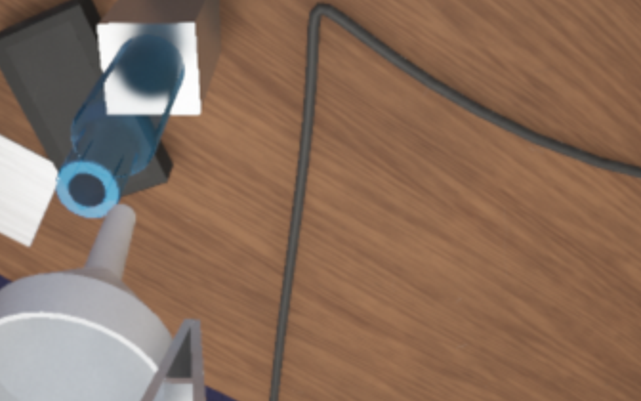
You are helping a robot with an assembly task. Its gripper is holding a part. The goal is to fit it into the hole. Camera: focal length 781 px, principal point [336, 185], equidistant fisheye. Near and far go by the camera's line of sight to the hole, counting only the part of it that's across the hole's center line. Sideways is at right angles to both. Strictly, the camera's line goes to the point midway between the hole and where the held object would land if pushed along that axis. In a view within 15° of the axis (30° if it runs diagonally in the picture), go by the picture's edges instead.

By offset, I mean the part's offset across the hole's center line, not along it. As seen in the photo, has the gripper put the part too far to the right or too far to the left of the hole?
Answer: It has put it too far to the right.

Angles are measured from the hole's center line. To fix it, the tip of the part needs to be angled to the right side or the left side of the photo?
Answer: It needs to be angled to the right side.

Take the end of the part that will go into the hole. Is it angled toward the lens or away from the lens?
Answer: Away from the lens

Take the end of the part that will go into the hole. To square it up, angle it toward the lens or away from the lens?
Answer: Toward the lens
